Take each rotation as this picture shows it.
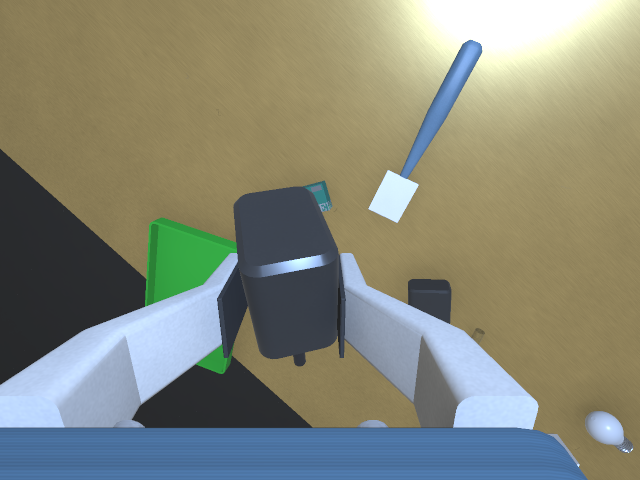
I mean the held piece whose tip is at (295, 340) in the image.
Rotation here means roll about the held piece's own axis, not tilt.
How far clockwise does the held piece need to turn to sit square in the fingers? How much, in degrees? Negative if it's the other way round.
13.8

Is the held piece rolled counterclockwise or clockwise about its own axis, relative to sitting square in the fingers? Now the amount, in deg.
counterclockwise, 13.8°
